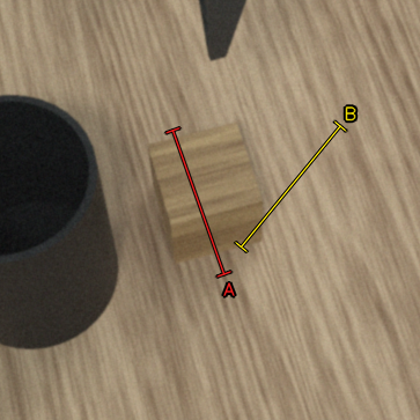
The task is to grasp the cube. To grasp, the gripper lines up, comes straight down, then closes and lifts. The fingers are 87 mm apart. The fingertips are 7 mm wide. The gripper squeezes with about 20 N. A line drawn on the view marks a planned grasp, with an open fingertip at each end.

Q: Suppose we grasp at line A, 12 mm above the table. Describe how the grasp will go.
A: It's held firmly, and lifts cleanly.
